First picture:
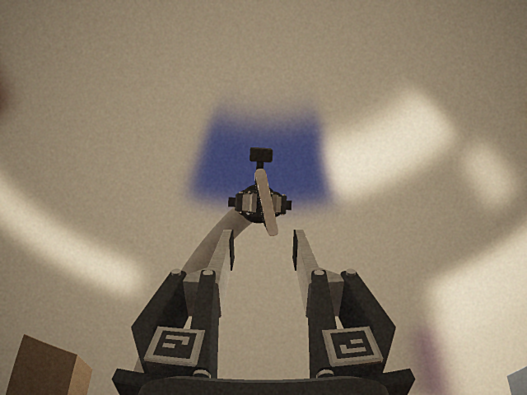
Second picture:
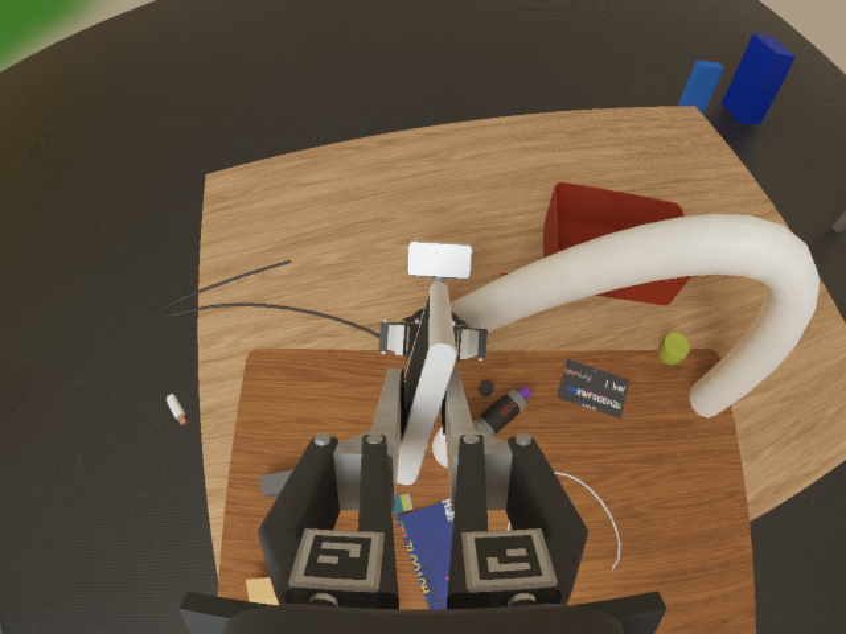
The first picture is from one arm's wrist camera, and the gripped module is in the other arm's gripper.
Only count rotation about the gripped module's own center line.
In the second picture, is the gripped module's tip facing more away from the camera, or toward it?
Away
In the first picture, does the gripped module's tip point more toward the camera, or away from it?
Toward
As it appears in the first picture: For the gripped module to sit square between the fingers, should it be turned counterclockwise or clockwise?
Clockwise
